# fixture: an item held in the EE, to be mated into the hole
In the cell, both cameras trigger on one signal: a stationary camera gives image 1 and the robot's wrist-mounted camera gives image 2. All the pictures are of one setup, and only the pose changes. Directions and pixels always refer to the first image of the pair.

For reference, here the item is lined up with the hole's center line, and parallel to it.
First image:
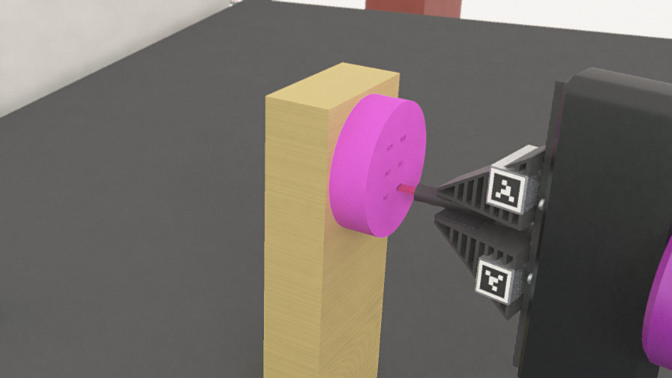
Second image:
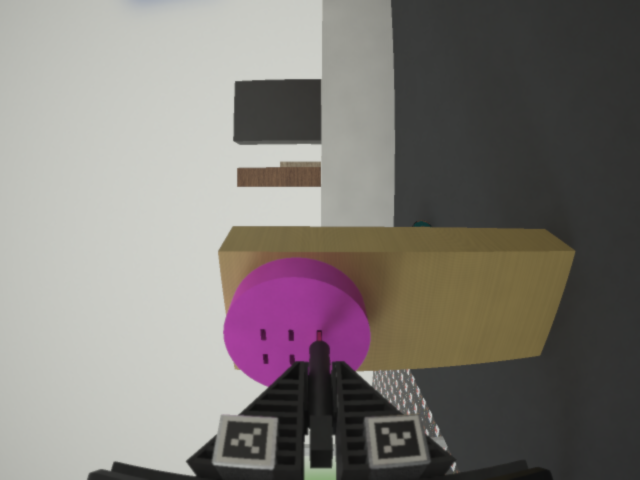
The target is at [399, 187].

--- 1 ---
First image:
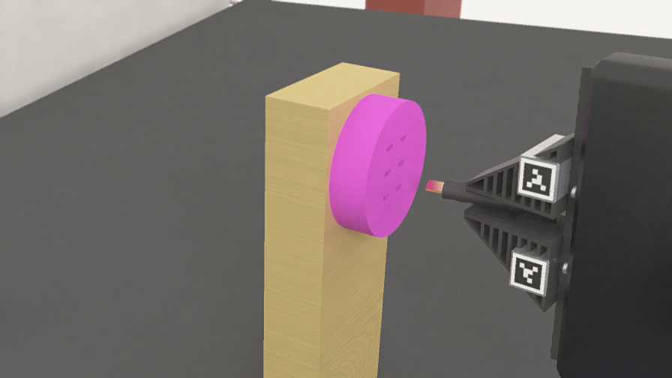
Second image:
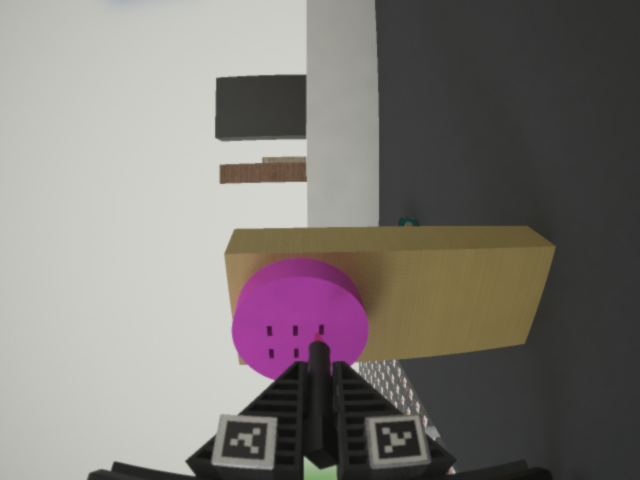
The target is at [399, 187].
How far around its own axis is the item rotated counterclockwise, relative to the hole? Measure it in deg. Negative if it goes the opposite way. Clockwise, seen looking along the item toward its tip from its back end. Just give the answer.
+30
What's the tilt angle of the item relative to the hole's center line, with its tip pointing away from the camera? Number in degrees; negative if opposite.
0
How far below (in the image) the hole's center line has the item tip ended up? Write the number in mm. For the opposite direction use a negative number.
-4.0
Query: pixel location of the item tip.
[427, 185]
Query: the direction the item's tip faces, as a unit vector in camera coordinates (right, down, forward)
[-0.88, -0.18, 0.44]

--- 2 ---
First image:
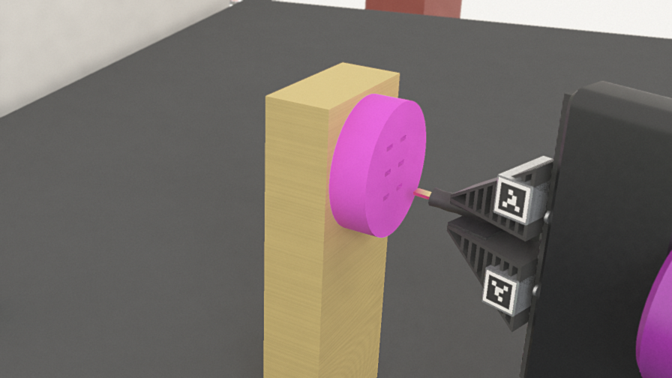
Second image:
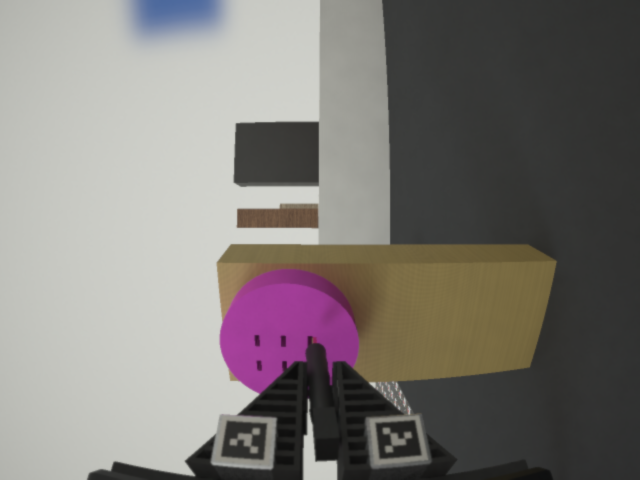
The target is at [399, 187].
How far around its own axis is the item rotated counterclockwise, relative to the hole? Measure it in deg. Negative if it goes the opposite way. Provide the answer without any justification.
0
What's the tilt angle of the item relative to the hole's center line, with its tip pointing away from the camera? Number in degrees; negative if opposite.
-1
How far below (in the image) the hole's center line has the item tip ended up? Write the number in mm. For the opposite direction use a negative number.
+0.1
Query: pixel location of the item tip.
[415, 191]
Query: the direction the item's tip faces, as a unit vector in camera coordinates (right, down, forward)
[-0.87, -0.28, 0.41]

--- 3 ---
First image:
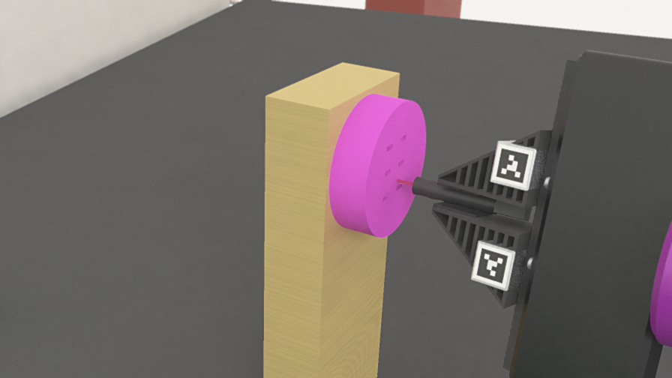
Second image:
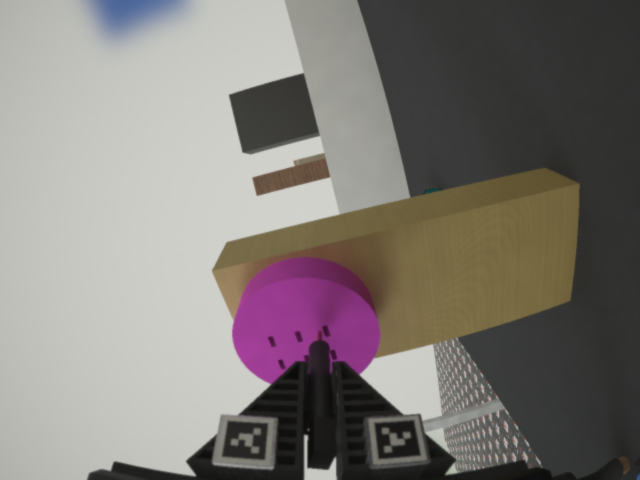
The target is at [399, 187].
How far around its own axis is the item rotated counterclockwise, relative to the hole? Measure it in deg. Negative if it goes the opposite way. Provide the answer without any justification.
-27
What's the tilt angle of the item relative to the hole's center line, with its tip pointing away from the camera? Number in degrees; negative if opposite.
0
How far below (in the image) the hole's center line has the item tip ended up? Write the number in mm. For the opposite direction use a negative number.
-2.6
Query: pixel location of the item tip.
[398, 181]
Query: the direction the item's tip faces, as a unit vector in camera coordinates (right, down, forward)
[-0.87, -0.23, 0.43]

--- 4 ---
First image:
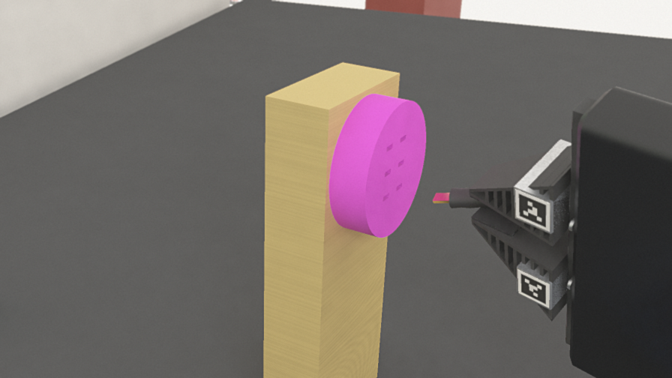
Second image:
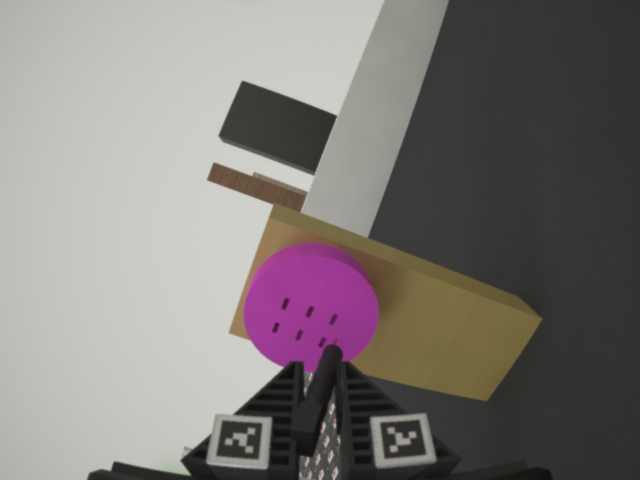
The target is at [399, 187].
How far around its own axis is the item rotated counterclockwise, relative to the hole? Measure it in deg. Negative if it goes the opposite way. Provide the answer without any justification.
+21
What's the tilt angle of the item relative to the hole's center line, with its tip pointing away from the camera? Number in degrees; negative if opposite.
+7
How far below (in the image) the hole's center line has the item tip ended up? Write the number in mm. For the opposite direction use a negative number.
+0.9
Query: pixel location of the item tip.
[434, 198]
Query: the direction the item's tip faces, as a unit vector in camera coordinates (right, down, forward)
[-0.85, 0.01, 0.52]

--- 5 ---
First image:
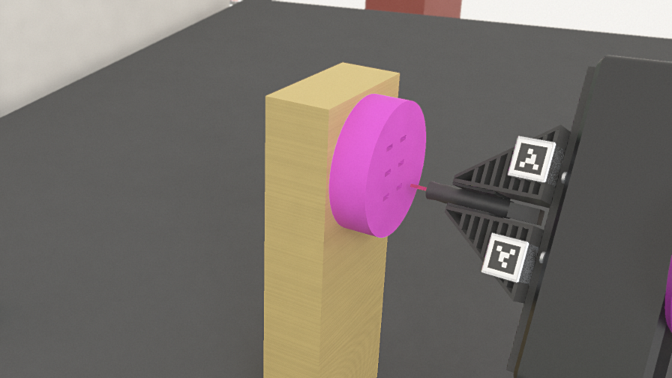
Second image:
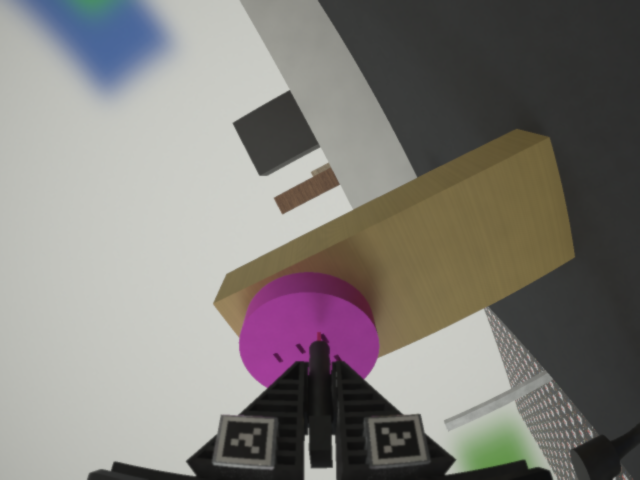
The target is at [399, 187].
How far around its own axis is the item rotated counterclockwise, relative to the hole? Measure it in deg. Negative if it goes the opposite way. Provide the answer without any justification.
-26
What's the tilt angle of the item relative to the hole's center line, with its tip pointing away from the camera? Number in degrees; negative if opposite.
0
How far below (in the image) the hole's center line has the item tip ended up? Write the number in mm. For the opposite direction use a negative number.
-2.1
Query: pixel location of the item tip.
[412, 185]
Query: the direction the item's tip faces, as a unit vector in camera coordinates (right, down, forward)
[-0.87, -0.23, 0.43]
